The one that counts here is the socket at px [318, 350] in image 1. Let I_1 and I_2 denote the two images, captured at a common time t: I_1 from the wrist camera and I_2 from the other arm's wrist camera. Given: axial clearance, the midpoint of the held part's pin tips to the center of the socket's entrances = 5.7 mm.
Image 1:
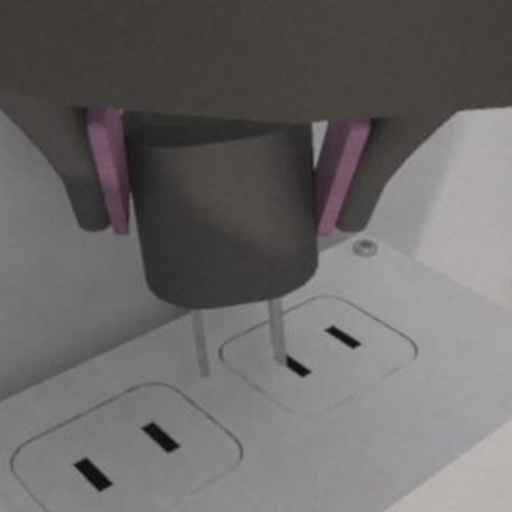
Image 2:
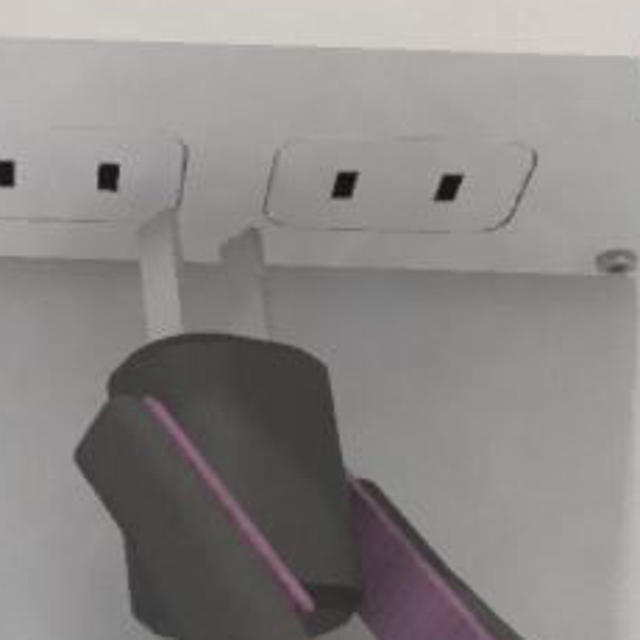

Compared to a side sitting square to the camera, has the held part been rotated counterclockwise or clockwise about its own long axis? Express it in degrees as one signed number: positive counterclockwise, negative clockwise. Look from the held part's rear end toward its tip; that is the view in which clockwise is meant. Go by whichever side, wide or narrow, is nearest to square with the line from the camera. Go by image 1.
+4.3
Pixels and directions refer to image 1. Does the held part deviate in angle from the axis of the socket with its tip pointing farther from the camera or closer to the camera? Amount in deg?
Farther, 4.1 degrees
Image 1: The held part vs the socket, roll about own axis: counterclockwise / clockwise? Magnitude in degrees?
Clockwise, 33.0 degrees
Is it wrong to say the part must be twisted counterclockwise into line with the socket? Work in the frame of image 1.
No
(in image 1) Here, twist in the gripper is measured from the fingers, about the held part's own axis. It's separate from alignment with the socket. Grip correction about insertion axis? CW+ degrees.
+6.6°
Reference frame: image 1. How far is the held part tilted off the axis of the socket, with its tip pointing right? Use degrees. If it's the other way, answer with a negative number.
+5.5
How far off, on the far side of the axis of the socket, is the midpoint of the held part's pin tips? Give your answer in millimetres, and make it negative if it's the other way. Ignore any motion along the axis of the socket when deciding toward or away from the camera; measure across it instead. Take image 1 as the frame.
-11.5
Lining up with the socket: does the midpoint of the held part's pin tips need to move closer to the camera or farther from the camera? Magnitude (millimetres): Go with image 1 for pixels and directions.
Farther, 11.5 mm
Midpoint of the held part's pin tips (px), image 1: (241, 360)
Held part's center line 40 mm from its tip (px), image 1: (219, 150)
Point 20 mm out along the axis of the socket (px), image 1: (325, 255)
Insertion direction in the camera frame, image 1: [0.00, 0.89, 0.46]
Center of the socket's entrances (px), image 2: (56, 175)
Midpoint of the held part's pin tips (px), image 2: (198, 226)
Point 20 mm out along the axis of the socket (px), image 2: (51, 326)
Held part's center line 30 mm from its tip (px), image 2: (229, 462)
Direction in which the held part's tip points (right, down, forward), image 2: [-0.09, -0.87, 0.48]
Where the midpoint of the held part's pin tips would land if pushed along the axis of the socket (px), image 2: (198, 184)
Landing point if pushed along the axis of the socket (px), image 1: (240, 387)
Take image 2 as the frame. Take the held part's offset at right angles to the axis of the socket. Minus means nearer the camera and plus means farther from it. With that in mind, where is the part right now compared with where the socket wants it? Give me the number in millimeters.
+1.8 mm
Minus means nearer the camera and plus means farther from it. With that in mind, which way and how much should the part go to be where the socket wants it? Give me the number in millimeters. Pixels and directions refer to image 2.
-1.8 mm
